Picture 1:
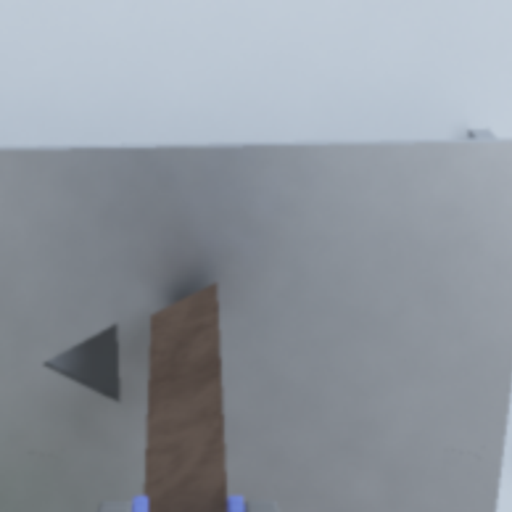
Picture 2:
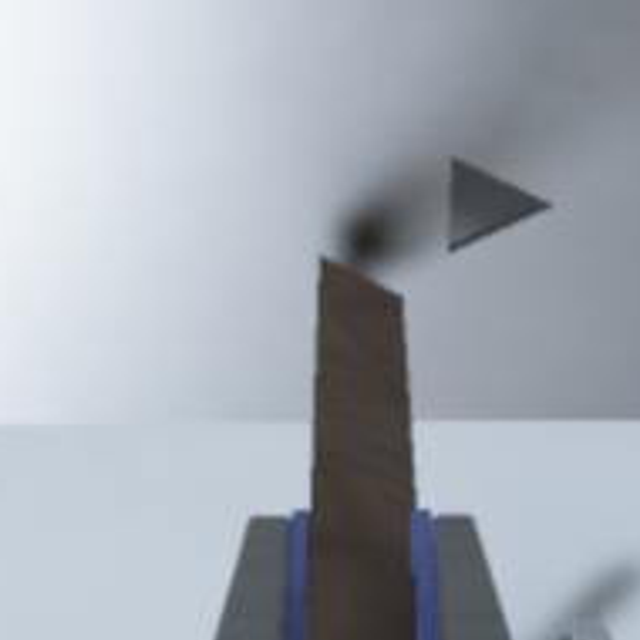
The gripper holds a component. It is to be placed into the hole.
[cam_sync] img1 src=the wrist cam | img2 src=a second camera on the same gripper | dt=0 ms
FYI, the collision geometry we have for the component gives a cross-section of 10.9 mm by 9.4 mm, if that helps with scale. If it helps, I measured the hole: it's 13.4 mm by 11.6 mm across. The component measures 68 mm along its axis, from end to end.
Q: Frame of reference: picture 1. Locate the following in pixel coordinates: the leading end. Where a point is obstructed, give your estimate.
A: x=195, y=312
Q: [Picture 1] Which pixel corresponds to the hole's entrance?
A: x=92, y=364
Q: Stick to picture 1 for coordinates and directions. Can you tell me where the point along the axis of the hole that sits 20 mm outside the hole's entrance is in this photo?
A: x=82, y=430
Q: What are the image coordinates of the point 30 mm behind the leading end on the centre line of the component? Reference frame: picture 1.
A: x=197, y=452
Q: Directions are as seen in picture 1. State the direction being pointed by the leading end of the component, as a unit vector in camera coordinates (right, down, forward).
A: [0.03, -0.58, 0.81]
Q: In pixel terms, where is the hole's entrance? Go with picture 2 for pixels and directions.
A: x=484, y=206
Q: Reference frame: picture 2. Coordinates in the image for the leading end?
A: x=347, y=294
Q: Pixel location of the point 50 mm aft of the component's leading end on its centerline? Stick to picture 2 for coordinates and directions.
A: x=347, y=585
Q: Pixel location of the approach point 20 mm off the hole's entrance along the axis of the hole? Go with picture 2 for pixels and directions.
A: x=499, y=325
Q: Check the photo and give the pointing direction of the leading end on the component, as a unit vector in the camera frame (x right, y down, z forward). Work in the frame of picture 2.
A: [0.03, -0.49, 0.87]
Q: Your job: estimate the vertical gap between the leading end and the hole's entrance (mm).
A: 3.2 mm
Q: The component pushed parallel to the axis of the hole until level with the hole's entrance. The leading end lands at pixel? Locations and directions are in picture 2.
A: x=347, y=276
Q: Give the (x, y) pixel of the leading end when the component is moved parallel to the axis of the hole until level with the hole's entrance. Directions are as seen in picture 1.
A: x=194, y=303
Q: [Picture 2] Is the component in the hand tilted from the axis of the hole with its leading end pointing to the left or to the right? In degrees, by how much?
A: Left, 1 deg
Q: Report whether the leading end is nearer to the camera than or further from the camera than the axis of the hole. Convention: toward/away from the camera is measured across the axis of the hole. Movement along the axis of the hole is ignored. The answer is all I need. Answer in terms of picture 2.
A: Further
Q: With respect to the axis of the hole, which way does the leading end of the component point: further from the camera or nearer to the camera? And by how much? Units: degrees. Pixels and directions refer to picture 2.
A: Further, 11 deg
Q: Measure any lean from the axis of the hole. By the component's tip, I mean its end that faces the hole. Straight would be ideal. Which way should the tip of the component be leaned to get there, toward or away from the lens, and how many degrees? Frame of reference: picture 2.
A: Toward the lens, 11°
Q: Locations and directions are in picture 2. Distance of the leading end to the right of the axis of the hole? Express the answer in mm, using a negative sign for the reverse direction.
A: -15.8
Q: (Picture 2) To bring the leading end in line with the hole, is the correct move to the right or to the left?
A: Right
